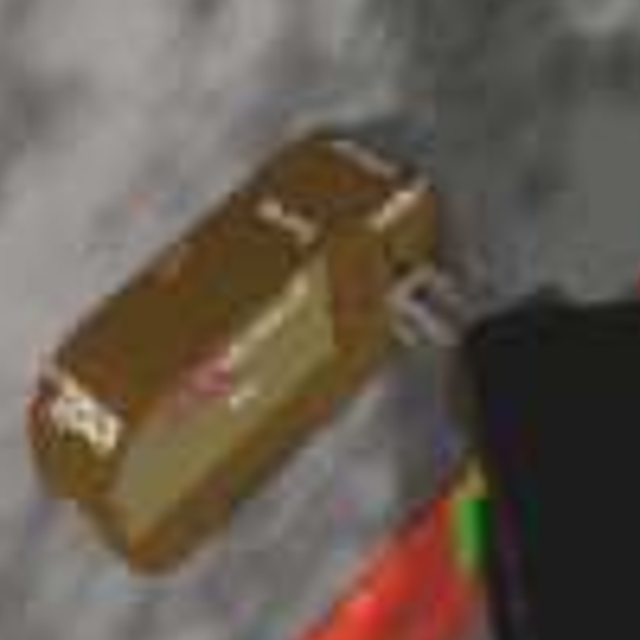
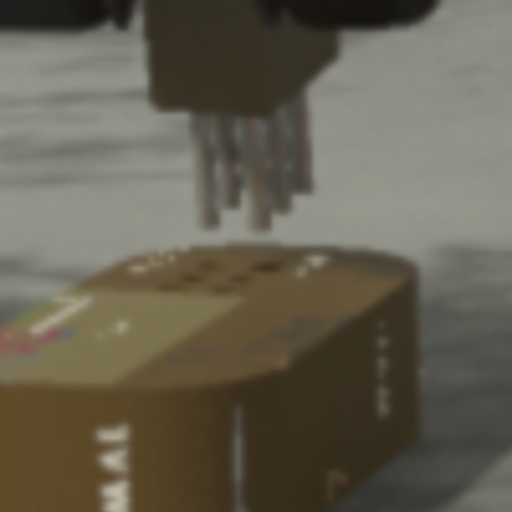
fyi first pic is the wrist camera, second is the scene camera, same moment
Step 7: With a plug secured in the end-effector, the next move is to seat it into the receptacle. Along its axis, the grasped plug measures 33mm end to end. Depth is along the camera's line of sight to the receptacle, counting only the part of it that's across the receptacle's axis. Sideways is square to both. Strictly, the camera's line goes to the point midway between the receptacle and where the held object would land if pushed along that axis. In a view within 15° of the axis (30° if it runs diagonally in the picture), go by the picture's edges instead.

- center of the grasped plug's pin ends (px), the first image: (430, 290)
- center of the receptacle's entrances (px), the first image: (369, 286)
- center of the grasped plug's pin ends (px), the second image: (256, 208)
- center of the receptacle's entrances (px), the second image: (222, 277)
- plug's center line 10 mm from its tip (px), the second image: (244, 51)
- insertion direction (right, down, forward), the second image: [0.03, 0.91, 0.40]
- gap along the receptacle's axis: 3.6 mm
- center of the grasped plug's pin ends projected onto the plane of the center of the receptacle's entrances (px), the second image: (258, 266)
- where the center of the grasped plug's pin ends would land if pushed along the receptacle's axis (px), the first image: (398, 268)

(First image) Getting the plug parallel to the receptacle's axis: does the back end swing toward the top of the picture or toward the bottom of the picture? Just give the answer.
up

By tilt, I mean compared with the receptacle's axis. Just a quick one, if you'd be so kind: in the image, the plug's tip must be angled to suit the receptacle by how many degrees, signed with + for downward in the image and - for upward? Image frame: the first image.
+8°

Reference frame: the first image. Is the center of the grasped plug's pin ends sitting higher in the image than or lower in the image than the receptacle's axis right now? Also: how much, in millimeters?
2.6 mm higher

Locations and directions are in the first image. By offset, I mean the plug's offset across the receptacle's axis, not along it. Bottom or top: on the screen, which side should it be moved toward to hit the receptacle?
bottom

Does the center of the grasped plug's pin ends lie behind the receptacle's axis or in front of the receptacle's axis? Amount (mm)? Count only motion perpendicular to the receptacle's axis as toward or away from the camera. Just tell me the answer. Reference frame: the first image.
2.8 mm behind

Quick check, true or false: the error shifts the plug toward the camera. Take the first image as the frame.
False

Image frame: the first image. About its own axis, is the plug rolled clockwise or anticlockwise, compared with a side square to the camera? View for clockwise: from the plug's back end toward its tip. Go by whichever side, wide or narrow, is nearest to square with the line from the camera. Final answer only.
clockwise

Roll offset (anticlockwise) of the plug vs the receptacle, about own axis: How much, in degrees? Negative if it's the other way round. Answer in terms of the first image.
-4

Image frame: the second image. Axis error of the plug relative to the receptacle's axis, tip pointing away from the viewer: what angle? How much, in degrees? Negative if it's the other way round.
+8

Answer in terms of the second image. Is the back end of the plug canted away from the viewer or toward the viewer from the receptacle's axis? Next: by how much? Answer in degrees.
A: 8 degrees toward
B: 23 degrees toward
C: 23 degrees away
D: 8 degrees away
A
